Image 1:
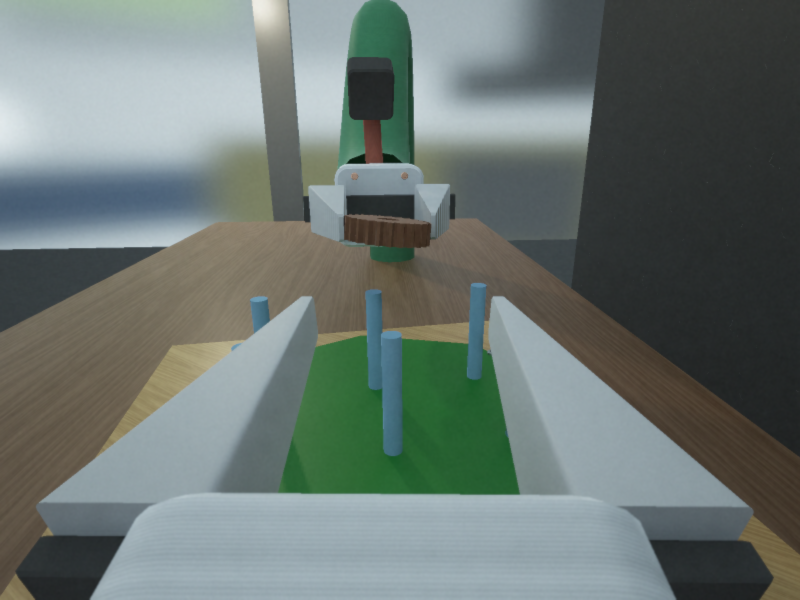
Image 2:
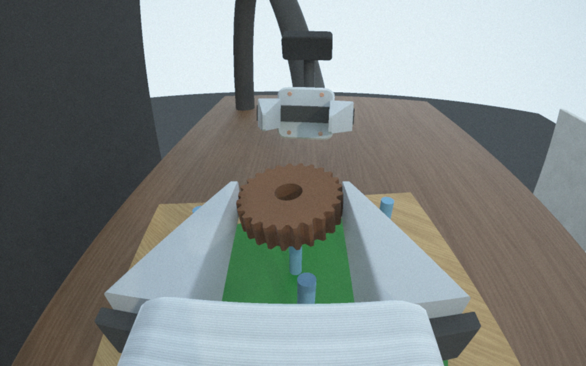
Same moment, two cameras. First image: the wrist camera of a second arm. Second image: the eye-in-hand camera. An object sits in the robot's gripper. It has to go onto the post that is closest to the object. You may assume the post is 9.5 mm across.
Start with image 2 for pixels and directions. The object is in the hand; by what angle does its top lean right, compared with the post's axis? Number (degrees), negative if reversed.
-6
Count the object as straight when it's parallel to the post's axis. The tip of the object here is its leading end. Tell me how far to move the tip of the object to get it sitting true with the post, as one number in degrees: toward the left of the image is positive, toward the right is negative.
6°
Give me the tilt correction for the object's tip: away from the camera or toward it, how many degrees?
Toward the camera, 5°
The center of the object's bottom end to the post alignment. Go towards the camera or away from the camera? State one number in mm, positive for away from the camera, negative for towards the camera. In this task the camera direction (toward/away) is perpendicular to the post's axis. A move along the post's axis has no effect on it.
-12
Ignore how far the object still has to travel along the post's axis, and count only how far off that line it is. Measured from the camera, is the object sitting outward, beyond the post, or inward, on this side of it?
Outward
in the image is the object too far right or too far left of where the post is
too far left
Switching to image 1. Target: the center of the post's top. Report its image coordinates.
(373, 291)
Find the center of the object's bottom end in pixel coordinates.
(386, 241)
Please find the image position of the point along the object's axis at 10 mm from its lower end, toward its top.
(387, 222)
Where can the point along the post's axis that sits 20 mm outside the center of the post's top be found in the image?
(372, 258)
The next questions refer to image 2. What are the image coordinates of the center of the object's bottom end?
(291, 212)
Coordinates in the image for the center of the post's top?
(306, 279)
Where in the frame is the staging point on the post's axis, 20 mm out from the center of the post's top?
(307, 250)
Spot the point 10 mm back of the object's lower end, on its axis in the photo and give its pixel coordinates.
(289, 195)
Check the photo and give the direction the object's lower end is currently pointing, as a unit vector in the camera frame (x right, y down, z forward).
[0.11, 0.82, 0.57]
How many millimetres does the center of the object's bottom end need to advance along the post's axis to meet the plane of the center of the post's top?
32 mm
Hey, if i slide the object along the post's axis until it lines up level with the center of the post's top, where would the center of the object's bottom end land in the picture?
(292, 262)
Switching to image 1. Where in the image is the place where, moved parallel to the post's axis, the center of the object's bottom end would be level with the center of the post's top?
(387, 297)
